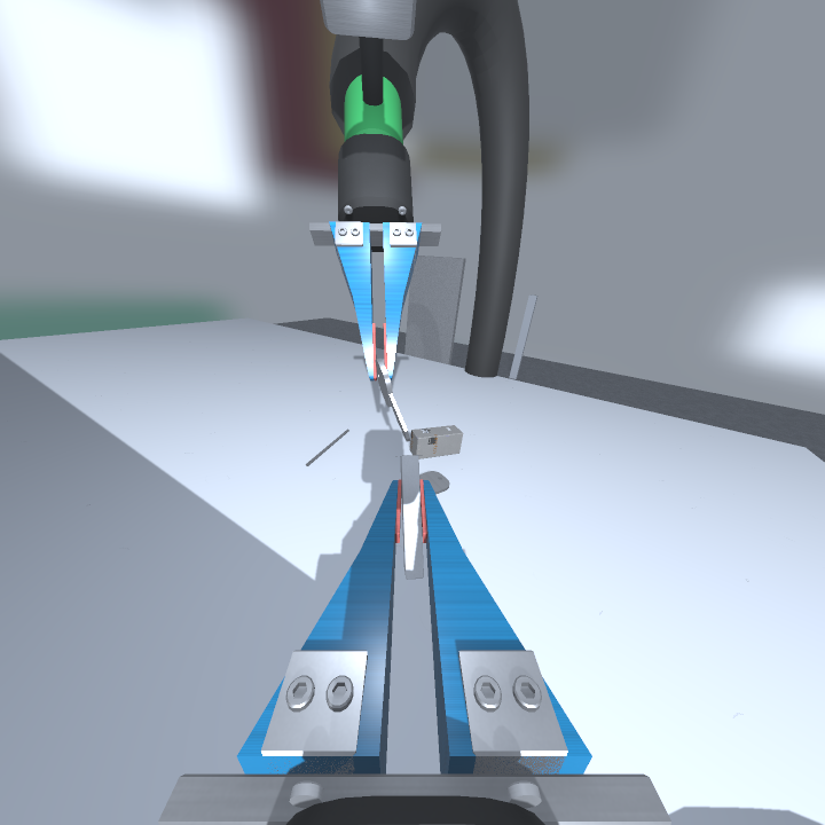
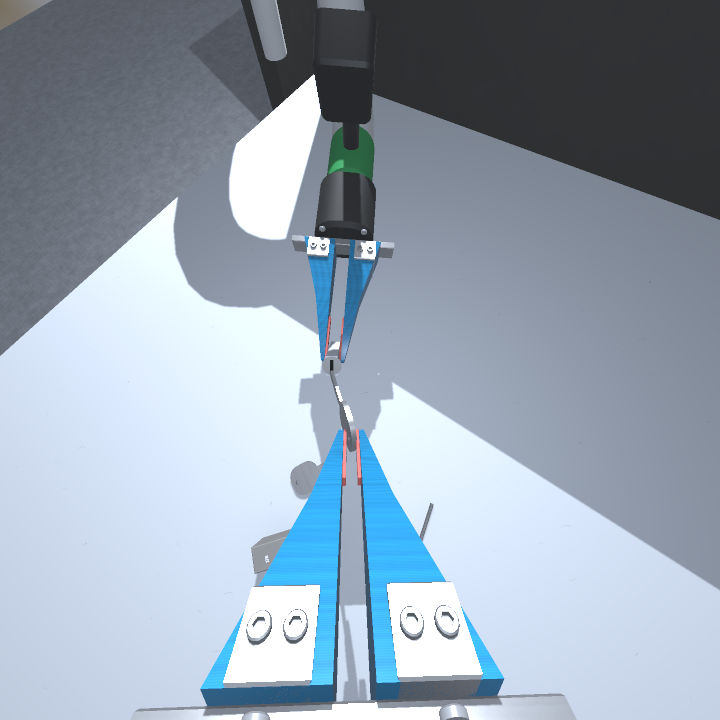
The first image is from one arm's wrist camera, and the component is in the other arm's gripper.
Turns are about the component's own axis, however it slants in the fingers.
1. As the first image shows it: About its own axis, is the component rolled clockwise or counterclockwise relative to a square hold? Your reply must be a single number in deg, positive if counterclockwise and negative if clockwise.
+2.6

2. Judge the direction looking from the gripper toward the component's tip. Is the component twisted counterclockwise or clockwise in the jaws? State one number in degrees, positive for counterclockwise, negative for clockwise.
-2.6

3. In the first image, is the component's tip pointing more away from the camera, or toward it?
toward
